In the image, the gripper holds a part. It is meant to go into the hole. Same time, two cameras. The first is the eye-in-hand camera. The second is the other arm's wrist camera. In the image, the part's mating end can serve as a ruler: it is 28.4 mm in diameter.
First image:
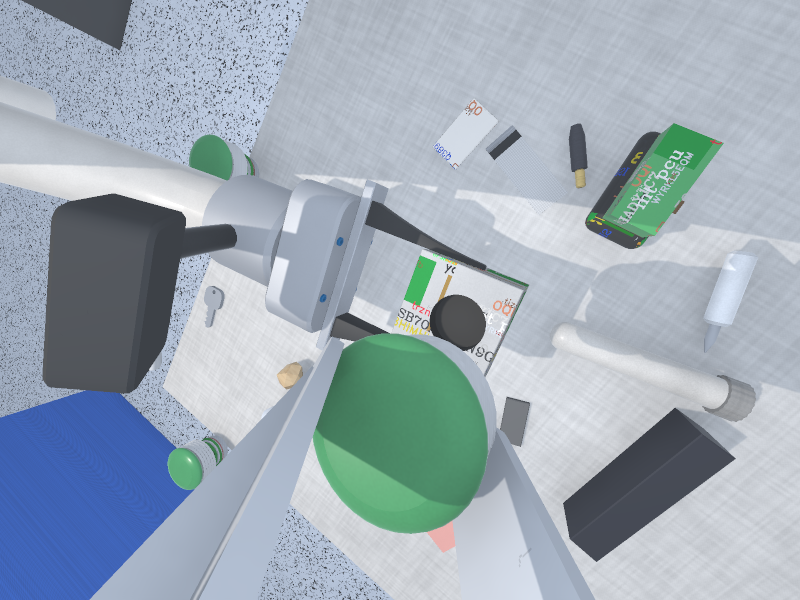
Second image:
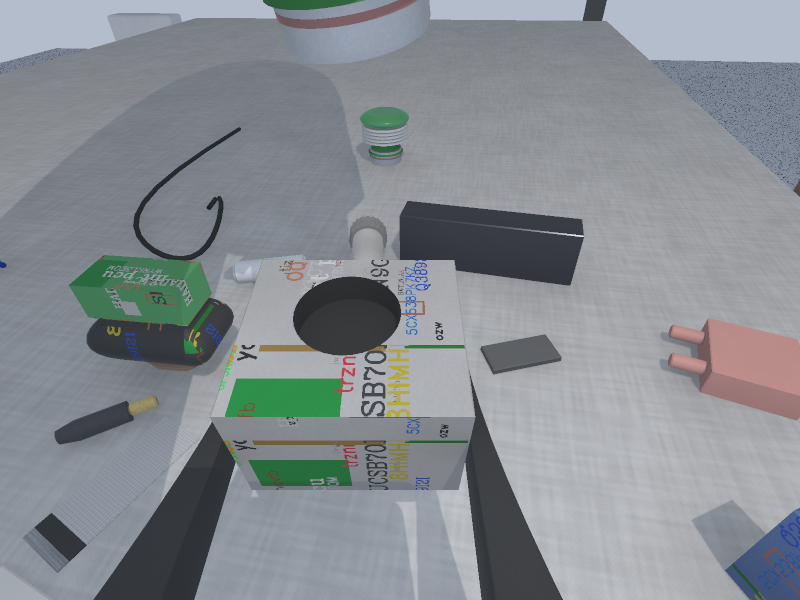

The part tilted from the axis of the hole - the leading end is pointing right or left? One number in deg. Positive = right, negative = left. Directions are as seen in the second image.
+9
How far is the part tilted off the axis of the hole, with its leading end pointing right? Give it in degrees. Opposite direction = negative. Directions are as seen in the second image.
+9
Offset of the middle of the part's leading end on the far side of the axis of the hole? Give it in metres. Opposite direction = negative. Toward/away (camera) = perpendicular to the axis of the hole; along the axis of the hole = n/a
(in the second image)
+0.0149
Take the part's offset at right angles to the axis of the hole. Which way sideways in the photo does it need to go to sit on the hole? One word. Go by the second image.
left
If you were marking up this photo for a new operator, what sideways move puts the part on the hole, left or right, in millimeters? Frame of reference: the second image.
Left, 7.9 mm
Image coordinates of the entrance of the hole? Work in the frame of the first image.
[456, 323]
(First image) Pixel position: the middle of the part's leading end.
[442, 394]
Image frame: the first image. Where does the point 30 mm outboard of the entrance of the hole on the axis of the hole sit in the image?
[437, 335]
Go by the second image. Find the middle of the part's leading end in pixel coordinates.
[358, 34]
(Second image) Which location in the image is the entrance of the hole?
[347, 312]
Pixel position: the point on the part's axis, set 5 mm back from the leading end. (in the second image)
[352, 4]
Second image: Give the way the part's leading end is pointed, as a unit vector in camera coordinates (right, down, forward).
[0.15, 0.65, 0.74]
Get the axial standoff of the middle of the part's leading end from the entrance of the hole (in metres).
0.0624 m
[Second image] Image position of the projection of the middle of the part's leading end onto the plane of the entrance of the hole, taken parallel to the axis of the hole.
[372, 273]
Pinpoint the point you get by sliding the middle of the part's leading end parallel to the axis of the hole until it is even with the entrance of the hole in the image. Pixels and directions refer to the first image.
[481, 348]
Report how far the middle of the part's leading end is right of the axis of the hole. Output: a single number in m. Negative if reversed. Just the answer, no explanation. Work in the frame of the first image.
+0.0124
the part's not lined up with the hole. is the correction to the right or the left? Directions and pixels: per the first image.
to the left
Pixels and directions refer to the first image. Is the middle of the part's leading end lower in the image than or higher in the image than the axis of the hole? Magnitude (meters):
Lower, 0.0114 m
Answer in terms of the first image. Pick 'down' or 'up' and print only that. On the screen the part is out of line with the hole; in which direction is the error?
down
